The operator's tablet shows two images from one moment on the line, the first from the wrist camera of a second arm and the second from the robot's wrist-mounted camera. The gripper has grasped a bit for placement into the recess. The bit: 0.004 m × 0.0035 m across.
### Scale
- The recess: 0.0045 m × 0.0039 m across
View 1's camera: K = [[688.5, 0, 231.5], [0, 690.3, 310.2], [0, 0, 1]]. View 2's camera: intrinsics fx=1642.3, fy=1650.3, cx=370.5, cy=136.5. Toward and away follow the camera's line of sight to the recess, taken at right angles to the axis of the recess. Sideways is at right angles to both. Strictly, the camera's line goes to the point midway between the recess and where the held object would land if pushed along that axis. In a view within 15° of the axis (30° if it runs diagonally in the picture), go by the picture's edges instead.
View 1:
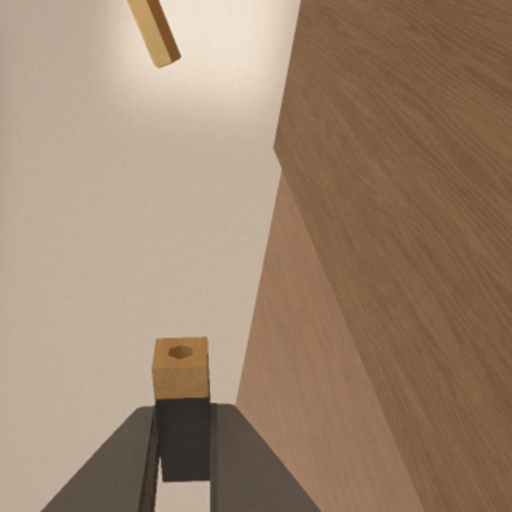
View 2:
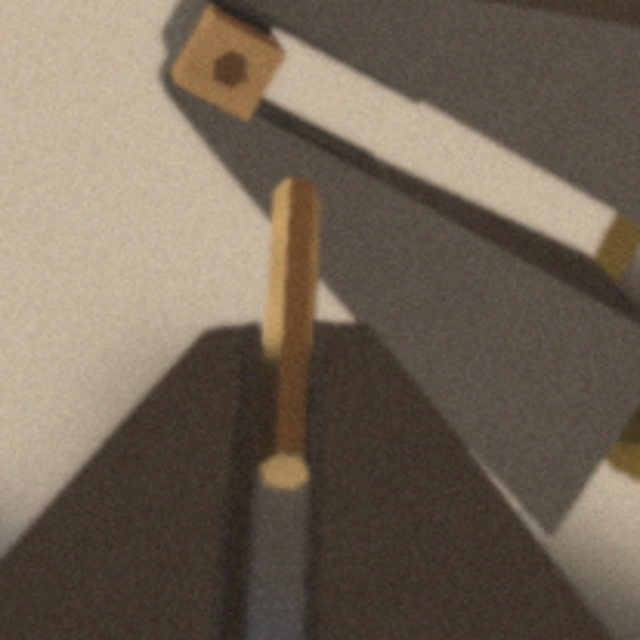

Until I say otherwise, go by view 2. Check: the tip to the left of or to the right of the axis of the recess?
right
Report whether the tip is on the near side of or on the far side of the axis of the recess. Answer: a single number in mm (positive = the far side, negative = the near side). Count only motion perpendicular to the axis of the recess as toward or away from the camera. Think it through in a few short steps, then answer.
View 2: tip at x=297, y=193, recess at x=231, y=69
View 1: tip at x=168, y=63, recess at x=180, y=351
Let g be the gap along the axis, d the offset away from view 2's camera, and s the offset to the right in view 2
s ≈ 0.9 mm
In view 2 it looks 11.9 mm out along the axis: 0.28 g + 0.96 d - 0.01 s = 11.9
In view 1 it looks 38.3 mm out along the axis: 0.85 g - 0.39 d - 0.34 s = 38.3
Solving: g = 45.1 mm, d = -0.7 mm
Answer: -0.7
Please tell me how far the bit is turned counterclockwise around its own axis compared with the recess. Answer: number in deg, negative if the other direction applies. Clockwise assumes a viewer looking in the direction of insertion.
18
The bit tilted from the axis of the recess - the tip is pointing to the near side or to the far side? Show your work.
Tip at x=297, y=193
30 mm back along its center line: x=285, y=445
If it were straight, that would be at x=363, y=337
The difference has a component of 77.6 px to the far side
At about 12.83 px/mm, that's 77.6 / 12.83 = 6.0 mm
Its tail end leans asin(6.0 / 30) = 12° that way, so its tip points to the near side
Answer: near side
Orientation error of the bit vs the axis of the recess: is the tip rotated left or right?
right
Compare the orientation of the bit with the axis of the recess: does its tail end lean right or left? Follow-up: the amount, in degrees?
left, 16°
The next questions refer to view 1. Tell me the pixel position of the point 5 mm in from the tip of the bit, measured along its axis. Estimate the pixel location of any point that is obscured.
x=153, y=25
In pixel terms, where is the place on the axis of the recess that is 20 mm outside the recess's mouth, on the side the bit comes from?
x=172, y=238
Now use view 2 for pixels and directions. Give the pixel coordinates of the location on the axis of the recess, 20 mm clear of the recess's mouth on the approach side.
x=254, y=121
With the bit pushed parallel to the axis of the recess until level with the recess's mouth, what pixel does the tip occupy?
x=236, y=60
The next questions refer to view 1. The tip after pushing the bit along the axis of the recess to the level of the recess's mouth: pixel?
x=187, y=351
